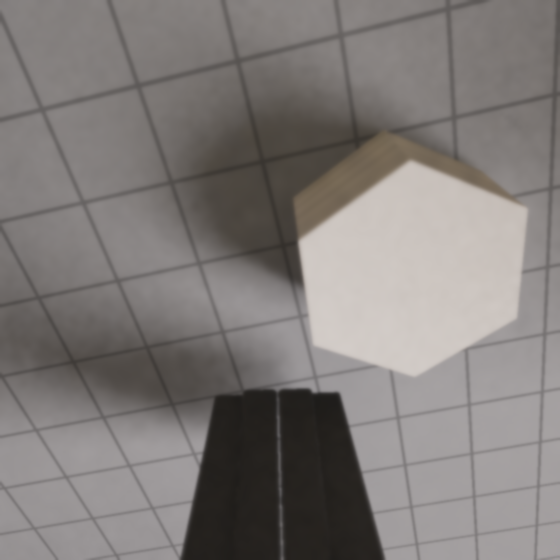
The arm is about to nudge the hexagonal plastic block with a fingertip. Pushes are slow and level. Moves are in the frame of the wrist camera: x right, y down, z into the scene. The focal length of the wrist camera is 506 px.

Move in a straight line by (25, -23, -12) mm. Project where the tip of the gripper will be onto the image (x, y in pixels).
(429, 318)

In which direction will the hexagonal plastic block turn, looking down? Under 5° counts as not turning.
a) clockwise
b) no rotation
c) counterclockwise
c
